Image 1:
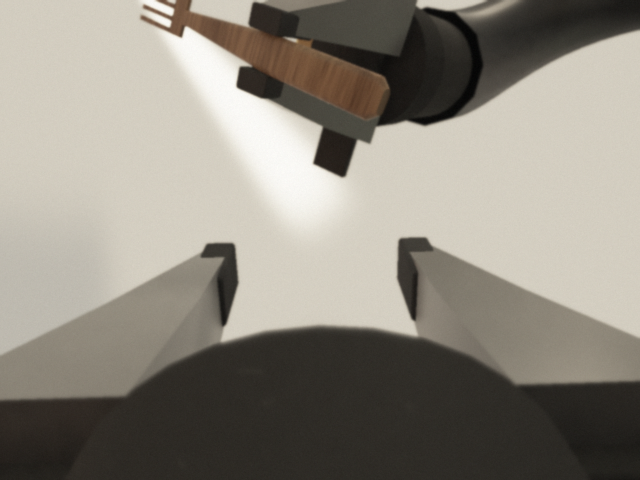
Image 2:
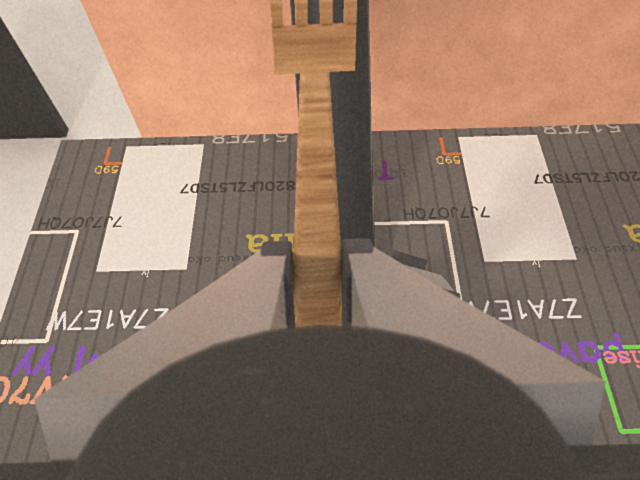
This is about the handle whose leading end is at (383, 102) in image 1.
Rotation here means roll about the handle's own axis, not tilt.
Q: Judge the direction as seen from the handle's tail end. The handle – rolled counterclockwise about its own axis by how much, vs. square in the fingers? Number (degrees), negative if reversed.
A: +6

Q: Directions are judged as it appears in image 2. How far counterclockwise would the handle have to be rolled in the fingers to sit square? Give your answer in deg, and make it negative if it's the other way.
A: -6

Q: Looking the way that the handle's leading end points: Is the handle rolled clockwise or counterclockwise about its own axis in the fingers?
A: counterclockwise

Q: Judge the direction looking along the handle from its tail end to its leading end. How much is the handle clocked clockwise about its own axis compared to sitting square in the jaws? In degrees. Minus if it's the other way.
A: -6
